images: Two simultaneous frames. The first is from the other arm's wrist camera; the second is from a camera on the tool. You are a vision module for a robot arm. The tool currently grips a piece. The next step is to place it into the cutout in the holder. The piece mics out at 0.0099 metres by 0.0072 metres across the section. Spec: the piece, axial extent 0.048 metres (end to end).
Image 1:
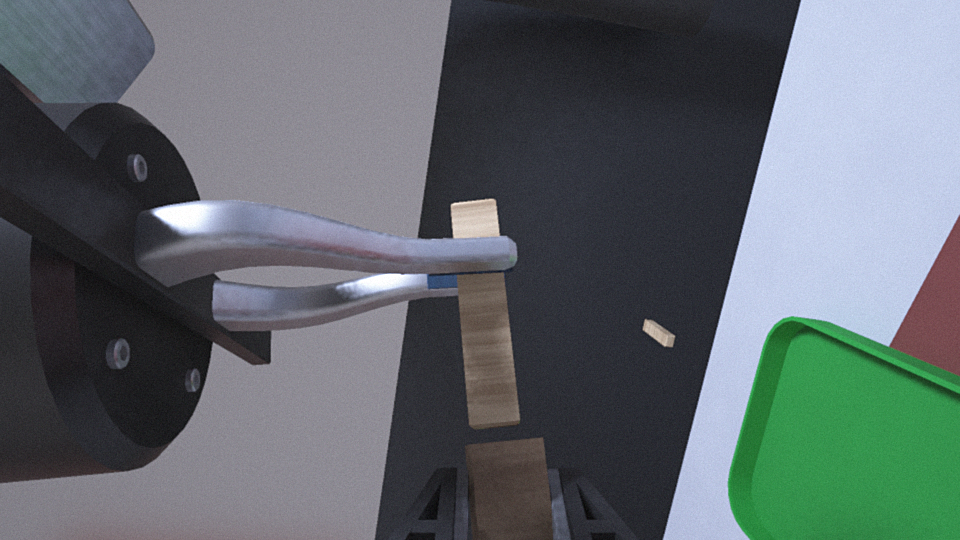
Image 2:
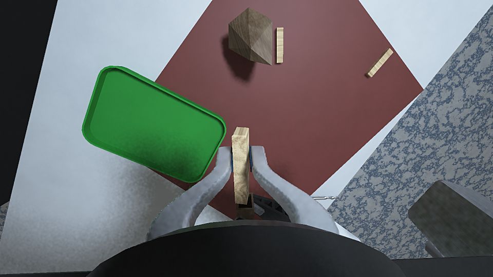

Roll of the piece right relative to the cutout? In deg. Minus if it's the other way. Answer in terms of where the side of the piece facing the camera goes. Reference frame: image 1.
-11
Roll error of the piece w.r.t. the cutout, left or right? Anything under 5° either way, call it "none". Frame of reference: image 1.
Left
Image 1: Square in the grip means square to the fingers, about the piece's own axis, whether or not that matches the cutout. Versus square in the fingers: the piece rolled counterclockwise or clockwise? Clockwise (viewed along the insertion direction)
Clockwise
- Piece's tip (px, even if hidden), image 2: (242, 198)
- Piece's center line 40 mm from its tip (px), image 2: (241, 145)
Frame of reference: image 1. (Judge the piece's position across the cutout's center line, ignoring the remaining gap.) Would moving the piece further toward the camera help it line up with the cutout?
Yes
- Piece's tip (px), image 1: (495, 427)
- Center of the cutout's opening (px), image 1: (502, 441)
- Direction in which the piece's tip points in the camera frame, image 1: [0.09, 0.95, -0.30]
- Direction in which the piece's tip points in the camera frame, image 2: [0.01, 0.87, 0.49]
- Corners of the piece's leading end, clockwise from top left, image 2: (239, 193), (247, 194), (245, 204), (236, 203)
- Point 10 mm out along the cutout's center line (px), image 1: (497, 390)
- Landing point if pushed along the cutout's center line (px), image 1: (497, 442)
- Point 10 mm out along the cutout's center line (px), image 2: (244, 189)
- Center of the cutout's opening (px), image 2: (244, 200)
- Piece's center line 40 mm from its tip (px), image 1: (477, 240)
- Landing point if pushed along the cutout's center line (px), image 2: (242, 201)
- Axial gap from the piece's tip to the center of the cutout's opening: 0.0029 m
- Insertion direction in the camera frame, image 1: [0.09, 0.95, -0.30]
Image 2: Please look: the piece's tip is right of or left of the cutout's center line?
Left
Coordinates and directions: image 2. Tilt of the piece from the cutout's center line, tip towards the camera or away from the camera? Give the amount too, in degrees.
0°
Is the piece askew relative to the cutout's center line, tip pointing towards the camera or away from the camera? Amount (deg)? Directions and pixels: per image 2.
0°
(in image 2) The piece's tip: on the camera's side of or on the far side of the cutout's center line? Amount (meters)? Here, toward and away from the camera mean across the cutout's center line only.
Camera's side, 0.0008 m
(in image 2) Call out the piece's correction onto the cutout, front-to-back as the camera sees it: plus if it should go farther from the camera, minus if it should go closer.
+0.8 mm
